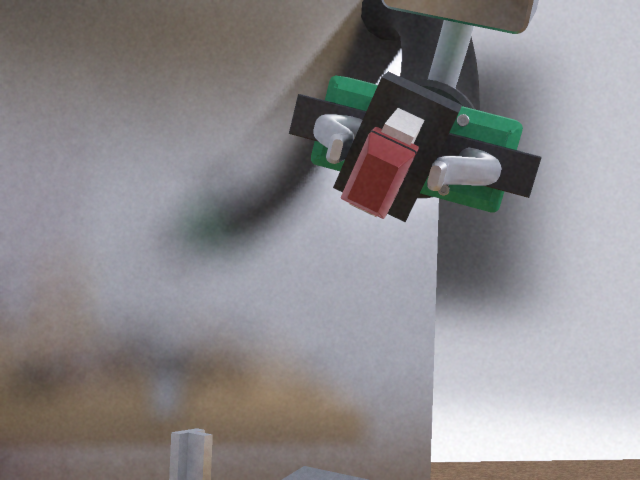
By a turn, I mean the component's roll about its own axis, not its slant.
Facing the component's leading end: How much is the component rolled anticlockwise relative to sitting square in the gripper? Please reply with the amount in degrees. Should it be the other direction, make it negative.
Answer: -11
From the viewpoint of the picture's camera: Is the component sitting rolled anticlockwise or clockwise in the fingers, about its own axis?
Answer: clockwise
